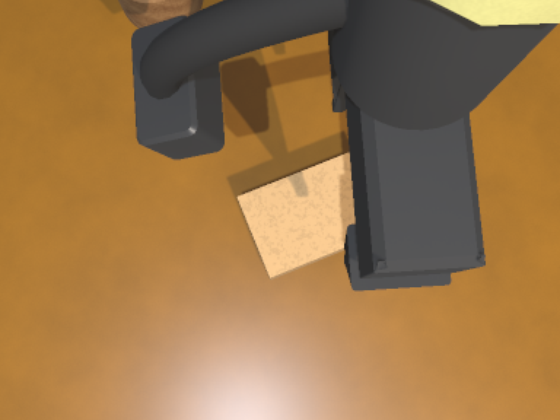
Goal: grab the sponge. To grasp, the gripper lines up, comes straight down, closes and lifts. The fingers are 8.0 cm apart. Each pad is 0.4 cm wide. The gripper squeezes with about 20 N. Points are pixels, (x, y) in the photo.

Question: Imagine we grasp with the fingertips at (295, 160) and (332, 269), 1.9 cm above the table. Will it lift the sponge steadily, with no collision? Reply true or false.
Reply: true
